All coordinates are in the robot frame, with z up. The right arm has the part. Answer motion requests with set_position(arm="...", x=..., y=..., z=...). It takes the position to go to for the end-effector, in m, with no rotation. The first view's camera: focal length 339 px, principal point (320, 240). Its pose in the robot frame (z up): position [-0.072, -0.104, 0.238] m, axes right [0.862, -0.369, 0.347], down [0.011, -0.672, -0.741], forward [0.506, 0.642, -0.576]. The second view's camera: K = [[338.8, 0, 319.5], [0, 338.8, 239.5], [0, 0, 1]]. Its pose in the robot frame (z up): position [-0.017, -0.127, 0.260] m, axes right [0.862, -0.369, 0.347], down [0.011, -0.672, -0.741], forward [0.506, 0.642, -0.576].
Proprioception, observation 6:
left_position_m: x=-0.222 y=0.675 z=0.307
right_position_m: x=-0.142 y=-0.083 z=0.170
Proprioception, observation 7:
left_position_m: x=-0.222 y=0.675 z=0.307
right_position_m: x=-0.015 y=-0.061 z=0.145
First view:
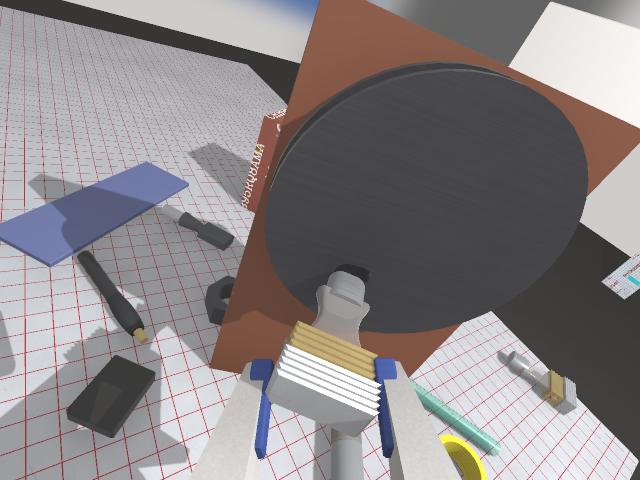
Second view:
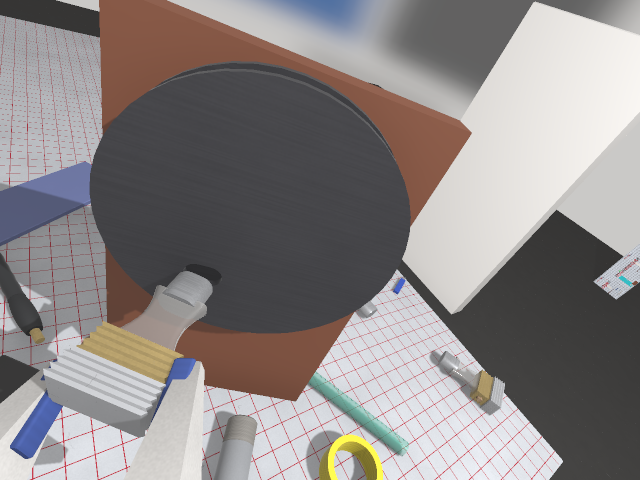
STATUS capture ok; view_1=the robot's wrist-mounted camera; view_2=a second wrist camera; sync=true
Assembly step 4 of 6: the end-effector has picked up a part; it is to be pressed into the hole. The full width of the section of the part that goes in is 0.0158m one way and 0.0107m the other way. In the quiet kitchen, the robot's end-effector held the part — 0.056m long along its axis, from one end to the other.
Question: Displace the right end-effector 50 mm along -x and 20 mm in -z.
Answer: set_position(arm="right", x=-0.065, y=-0.061, z=0.125)

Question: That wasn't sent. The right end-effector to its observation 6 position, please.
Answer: set_position(arm="right", x=-0.142, y=-0.083, z=0.170)
